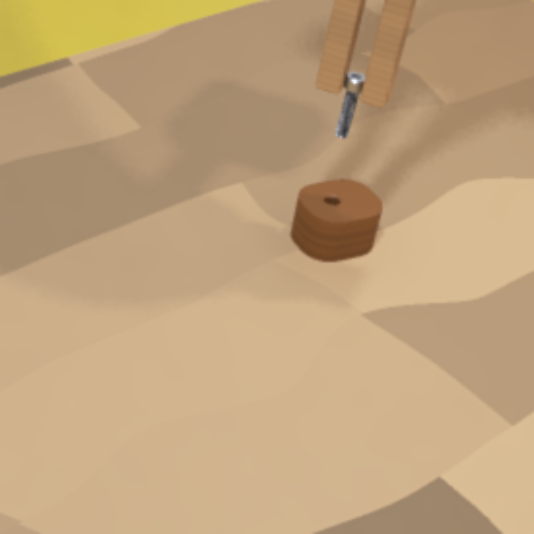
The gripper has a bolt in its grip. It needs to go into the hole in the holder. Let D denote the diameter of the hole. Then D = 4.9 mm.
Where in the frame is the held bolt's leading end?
(341, 135)
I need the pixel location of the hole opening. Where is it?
(332, 199)
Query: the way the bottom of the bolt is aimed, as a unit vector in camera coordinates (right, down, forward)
[-0.15, 0.74, 0.66]
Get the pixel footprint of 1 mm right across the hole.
3.3
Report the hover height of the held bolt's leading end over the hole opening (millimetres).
21.8 mm
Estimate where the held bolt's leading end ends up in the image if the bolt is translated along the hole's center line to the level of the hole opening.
(327, 197)
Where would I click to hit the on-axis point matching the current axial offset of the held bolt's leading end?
(346, 137)
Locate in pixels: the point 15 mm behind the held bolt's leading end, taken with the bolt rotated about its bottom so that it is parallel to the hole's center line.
(351, 89)
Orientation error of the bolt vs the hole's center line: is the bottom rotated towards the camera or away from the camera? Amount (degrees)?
Towards, 2°
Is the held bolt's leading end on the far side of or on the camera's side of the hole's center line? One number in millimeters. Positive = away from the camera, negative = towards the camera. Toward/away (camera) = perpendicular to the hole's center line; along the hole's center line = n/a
0.8
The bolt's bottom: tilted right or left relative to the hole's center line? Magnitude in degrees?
Left, 2°
